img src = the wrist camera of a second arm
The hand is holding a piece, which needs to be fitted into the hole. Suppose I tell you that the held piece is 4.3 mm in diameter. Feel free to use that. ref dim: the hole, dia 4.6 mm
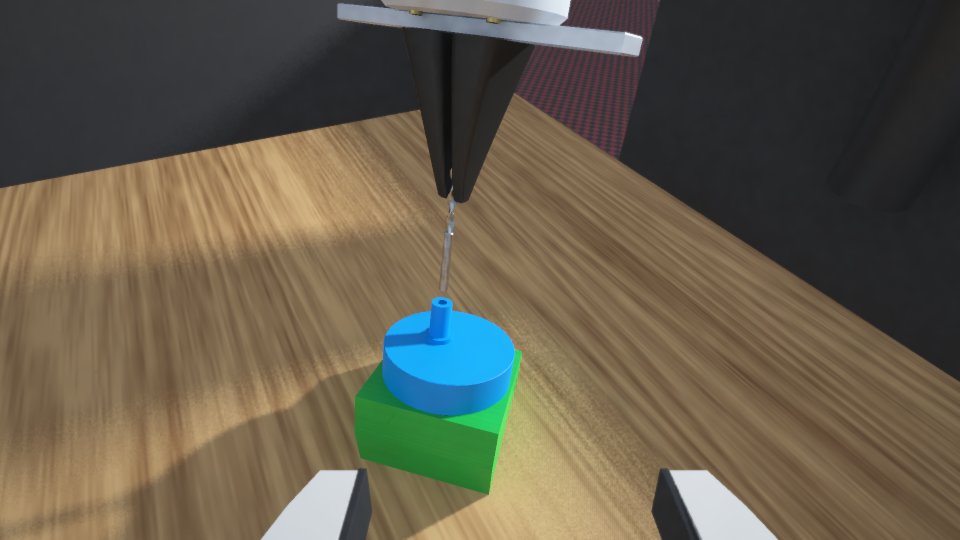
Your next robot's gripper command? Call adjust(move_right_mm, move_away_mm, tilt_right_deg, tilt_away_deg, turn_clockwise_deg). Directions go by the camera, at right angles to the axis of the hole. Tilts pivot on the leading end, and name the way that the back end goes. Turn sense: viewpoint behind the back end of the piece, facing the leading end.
adjust(0.1, 0.1, 0, 0, 0)
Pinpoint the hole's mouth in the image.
(442, 302)
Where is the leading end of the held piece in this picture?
(443, 289)
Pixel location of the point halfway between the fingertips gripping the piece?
(453, 199)
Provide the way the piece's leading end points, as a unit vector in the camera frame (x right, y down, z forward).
[-0.12, 0.90, 0.42]
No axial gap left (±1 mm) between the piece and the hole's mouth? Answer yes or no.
No
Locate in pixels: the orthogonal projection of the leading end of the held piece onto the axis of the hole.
(443, 289)
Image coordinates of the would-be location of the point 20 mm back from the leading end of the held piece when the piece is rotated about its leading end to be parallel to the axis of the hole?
(447, 250)
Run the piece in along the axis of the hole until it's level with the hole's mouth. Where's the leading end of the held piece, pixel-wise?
(442, 302)
